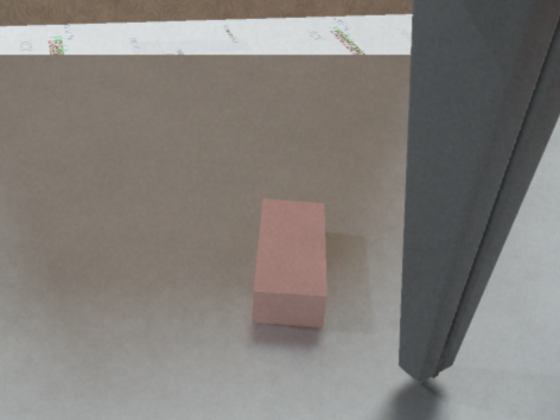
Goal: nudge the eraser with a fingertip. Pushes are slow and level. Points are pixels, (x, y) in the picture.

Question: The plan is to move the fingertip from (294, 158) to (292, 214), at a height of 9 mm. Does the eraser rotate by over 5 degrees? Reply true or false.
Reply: false

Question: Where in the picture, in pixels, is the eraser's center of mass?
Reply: (290, 258)

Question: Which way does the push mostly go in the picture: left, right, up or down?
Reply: down
